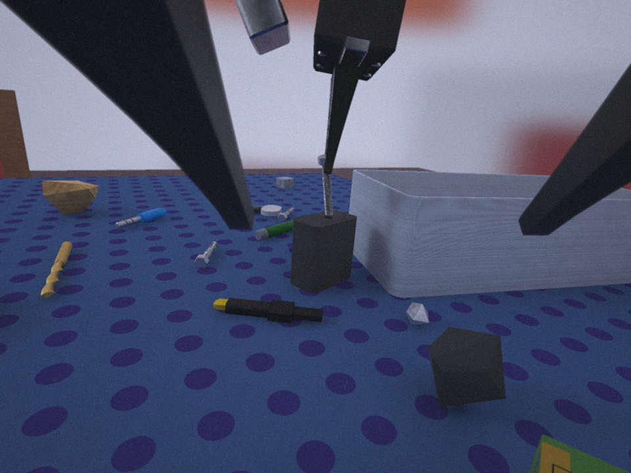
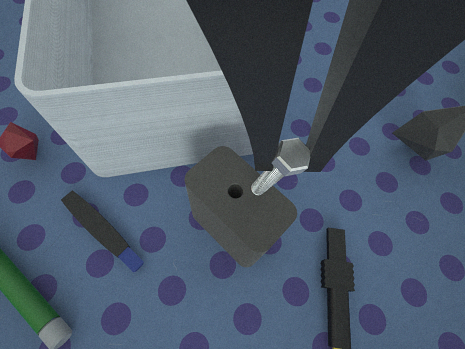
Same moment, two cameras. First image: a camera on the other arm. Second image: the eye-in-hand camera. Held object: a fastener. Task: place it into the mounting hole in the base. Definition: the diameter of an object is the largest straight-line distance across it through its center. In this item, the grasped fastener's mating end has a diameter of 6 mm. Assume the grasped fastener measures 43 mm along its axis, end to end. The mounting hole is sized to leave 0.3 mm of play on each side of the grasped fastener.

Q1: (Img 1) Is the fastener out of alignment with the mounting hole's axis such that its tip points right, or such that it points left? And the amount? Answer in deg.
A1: right, 8°
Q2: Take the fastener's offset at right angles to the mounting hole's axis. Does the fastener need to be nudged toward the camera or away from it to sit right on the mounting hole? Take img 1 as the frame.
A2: Away from it
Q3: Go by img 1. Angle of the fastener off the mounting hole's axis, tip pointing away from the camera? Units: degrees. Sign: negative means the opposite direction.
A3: 7
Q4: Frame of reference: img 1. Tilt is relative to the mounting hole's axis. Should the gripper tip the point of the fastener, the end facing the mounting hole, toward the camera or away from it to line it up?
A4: Toward the camera
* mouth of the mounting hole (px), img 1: (328, 217)
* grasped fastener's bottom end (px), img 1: (329, 214)
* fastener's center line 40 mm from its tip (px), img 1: (325, 159)
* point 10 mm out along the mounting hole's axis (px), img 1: (329, 204)
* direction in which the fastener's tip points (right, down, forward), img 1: [0.07, 0.91, 0.42]
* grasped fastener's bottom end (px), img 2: (257, 188)
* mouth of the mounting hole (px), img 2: (235, 190)
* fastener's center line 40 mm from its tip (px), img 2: (291, 156)
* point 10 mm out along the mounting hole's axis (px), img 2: (237, 181)
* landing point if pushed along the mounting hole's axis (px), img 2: (256, 192)
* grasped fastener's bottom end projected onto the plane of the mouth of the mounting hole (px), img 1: (328, 220)
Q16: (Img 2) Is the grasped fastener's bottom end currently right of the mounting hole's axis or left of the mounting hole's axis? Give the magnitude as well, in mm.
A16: right, 9 mm
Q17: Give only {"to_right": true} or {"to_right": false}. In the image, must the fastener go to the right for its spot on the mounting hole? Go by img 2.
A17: {"to_right": false}
